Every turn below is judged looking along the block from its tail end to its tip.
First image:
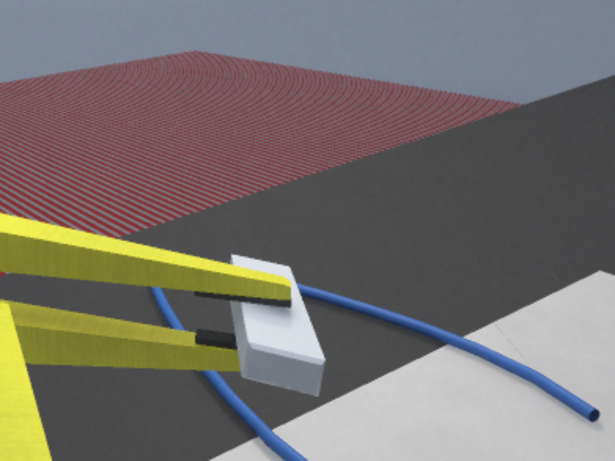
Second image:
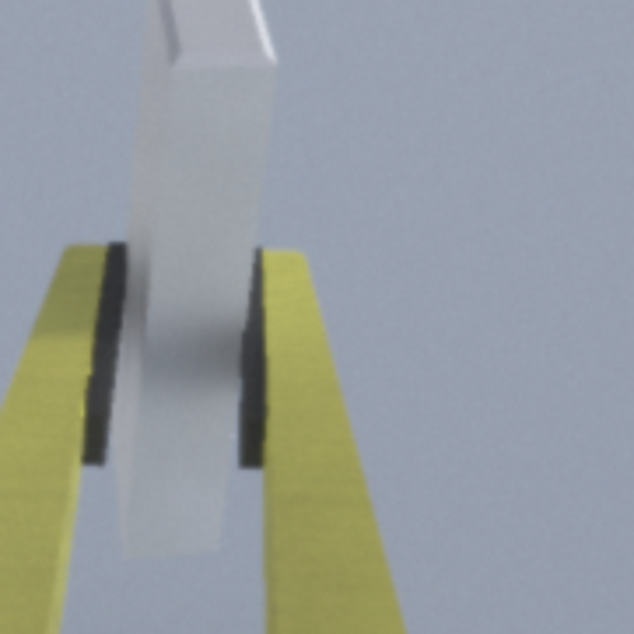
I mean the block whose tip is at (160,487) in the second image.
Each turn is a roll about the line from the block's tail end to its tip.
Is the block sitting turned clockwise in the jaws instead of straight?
No
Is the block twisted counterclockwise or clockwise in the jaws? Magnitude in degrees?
Counterclockwise, 9 degrees
